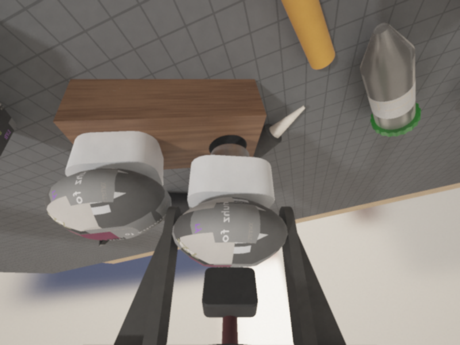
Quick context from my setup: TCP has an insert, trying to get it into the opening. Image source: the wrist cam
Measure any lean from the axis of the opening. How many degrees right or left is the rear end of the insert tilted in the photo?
8° left.
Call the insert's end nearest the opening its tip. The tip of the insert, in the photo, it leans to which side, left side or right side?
right
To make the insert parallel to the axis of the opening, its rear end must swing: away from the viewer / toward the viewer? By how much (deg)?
Toward, 1 degree
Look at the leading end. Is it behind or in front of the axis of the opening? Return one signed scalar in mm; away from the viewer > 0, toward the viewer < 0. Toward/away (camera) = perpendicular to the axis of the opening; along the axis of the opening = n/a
-5
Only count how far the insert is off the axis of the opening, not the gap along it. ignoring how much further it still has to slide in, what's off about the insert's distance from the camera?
it's too close
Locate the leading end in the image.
(229, 154)
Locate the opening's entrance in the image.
(227, 147)
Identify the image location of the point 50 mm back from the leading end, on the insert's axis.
(229, 235)
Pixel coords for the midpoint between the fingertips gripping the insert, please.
(229, 207)
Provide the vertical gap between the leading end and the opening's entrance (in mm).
9 mm
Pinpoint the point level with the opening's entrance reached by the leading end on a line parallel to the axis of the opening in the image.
(227, 143)
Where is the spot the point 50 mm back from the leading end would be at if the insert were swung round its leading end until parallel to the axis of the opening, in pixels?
(243, 234)
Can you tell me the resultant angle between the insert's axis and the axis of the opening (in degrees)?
8 degrees
